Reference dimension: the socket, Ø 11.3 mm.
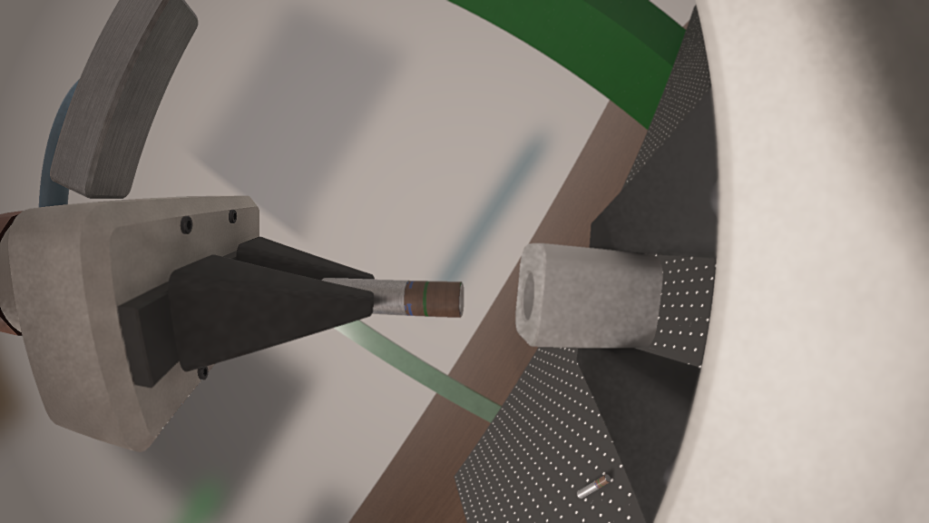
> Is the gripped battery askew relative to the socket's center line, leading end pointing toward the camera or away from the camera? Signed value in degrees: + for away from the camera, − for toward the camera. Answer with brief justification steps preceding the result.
If it were straight, the gripped battery would be seen about 86° from end-on
It's seen about 97° from end-on
Its back end leans 97 - 86 = 11° away from the camera, so its leading end points toward the camera
Final answer: -11
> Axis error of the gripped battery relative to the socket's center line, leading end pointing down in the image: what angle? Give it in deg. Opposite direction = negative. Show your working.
Leading end at (462, 299)
20 mm back along its center line: (395, 297)
If it were straight, that would be at (392, 294)
The difference has a component of 3.3 px down in the image
At about 3.43 px/mm, that's 3.3 / 3.43 = 1.0 mm
Its back end leans asin(1.0 / 20) = 3° that way, so its leading end points up in the image
Final answer: -3
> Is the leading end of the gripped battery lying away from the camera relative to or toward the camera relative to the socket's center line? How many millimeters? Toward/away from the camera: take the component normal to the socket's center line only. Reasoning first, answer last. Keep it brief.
Leading end at (462, 299), socket at (527, 296)
Gap along the axis ≈ 13.5 mm
Pushed straight in, it lands at (508, 302)
Its miss has a component of 17.9 px away from the camera
Scale that way ≈ 0.85 px/mm
Offset = 17.9 / 0.85 = 21.1 mm
Final answer: away, 21.1 mm
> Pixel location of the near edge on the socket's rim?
(533, 296)
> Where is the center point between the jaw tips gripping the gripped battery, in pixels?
(373, 293)
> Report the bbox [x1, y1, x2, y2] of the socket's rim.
[521, 272, 533, 320]
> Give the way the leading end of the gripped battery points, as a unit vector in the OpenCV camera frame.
[0.99, 0.01, -0.11]
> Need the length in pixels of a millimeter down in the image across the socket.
4.3
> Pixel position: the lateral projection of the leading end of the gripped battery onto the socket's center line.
(469, 292)
